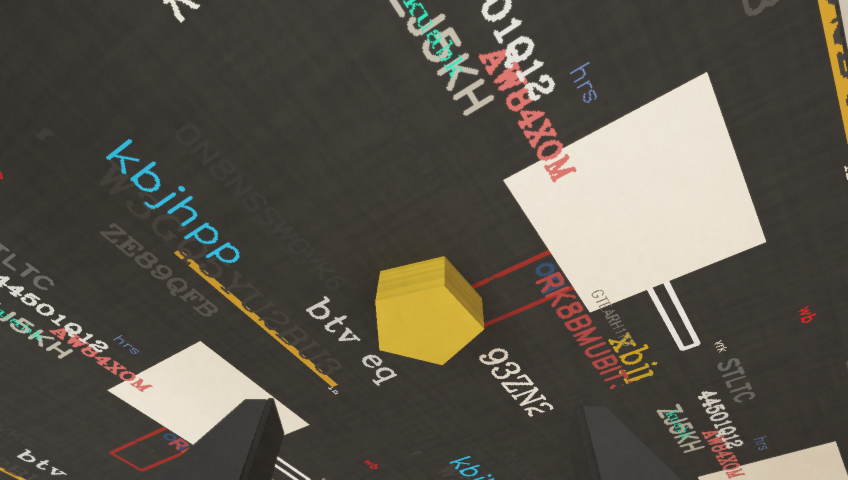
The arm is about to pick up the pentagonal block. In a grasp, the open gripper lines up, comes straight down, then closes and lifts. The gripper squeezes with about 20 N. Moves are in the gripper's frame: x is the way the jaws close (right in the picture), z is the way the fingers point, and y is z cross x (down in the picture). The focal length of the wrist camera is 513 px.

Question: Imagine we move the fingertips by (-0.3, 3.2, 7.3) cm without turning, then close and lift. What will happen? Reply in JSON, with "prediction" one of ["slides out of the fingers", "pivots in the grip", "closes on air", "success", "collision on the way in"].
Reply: {"prediction": "success"}

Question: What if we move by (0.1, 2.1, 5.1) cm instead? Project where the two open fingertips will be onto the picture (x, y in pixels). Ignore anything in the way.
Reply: (331, 325) and (536, 328)

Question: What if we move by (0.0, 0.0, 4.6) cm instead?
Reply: (316, 292) and (542, 295)
